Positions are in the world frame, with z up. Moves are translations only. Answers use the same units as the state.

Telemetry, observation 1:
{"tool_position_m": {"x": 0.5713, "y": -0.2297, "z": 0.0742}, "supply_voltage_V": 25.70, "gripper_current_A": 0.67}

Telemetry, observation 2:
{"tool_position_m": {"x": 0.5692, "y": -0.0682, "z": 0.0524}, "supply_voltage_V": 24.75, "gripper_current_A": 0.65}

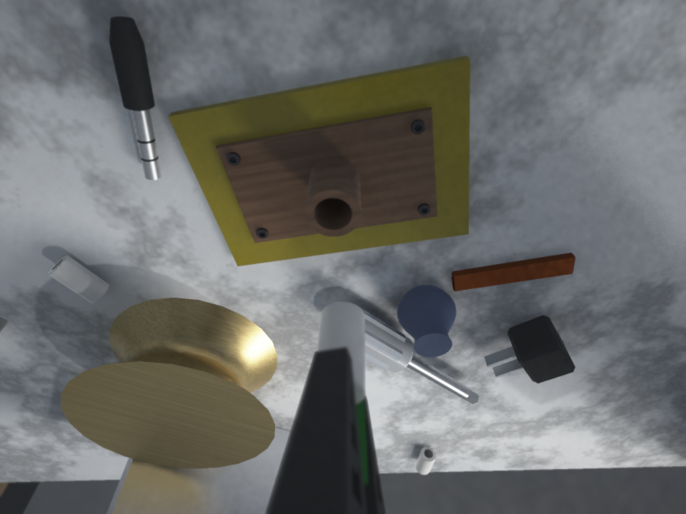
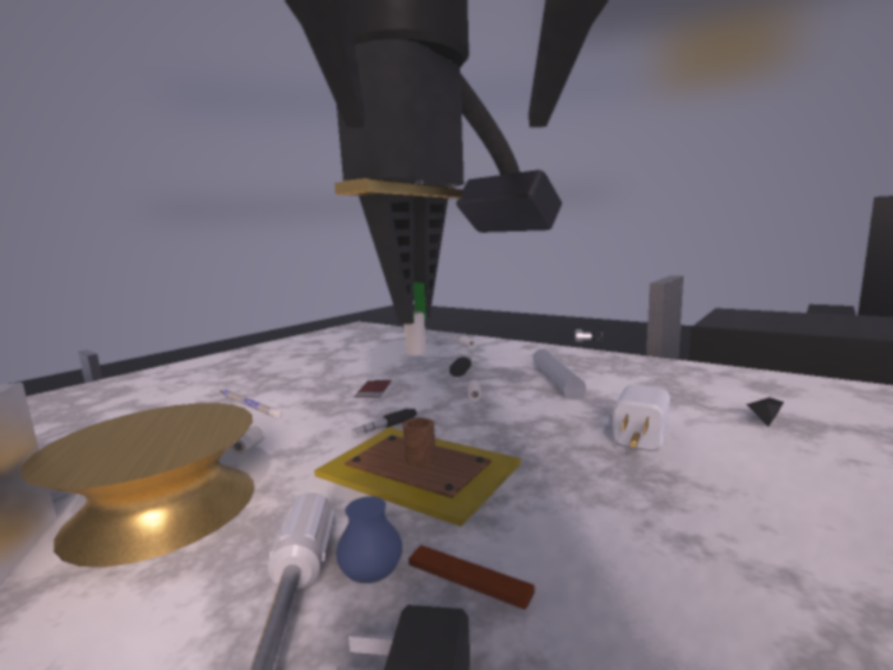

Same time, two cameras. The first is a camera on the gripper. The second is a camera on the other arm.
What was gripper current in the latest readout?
0.65 A
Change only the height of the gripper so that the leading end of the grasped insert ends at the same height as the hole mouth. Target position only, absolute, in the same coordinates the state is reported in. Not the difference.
{"x": 0.5692, "y": -0.0682, "z": 0.0050}
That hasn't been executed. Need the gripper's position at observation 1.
{"x": 0.5713, "y": -0.2297, "z": 0.0742}
